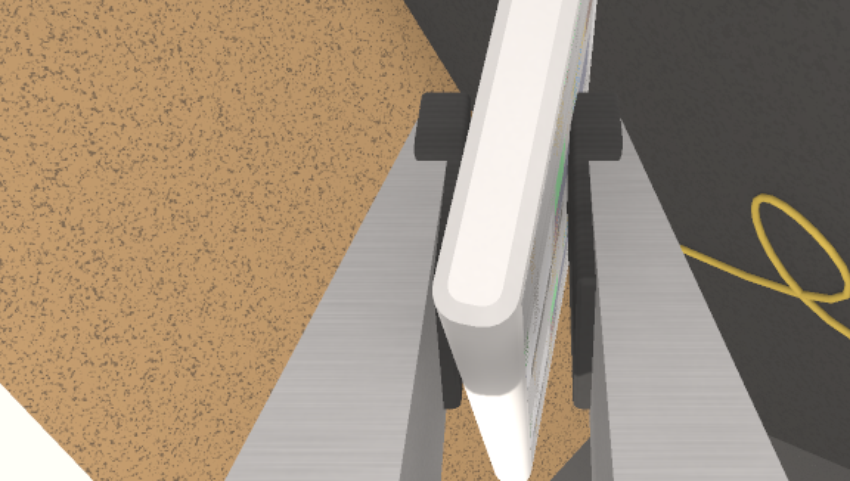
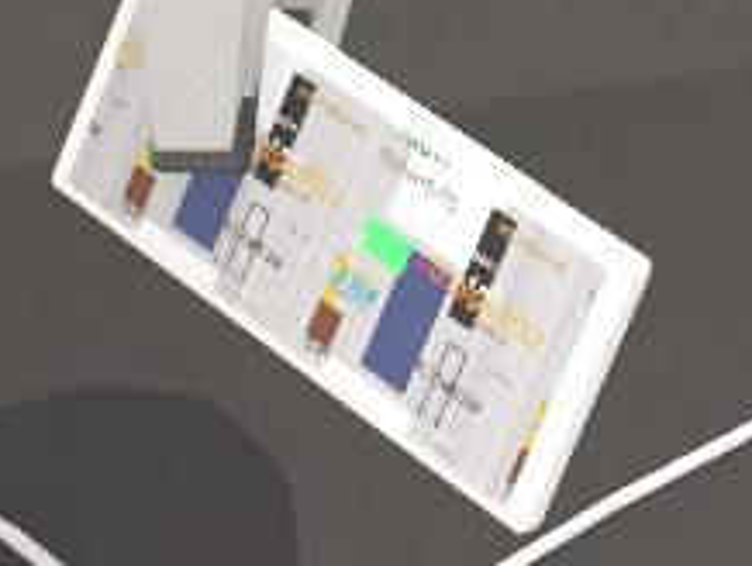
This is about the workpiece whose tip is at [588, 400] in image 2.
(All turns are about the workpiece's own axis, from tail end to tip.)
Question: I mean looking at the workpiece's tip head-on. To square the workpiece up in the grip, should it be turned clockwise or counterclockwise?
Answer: clockwise
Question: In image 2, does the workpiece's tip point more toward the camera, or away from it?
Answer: toward
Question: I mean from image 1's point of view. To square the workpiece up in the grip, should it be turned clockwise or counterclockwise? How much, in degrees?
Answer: counterclockwise, 10°
